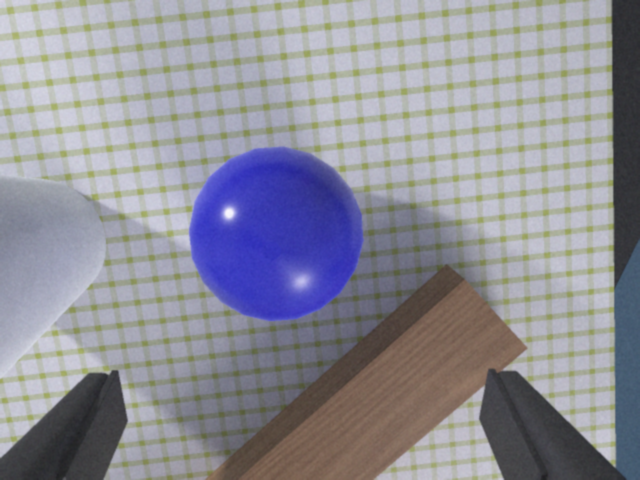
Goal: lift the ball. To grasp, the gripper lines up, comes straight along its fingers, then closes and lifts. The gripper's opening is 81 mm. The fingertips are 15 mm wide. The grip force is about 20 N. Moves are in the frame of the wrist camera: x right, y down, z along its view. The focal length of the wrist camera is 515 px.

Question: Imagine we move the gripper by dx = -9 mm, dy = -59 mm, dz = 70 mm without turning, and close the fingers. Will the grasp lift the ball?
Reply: No

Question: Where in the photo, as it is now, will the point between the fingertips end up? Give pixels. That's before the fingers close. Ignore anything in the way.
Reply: (284, 172)

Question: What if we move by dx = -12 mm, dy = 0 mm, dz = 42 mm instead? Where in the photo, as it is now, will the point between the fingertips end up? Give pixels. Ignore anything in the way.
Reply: (269, 353)

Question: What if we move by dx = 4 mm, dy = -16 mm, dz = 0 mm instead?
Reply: (321, 323)
